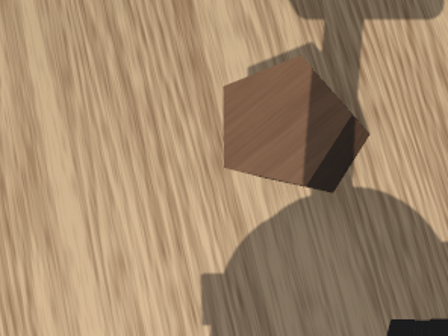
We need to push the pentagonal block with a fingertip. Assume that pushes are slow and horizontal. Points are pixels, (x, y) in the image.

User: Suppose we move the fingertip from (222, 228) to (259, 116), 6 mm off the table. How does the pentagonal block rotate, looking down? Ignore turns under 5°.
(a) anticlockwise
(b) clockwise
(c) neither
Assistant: b
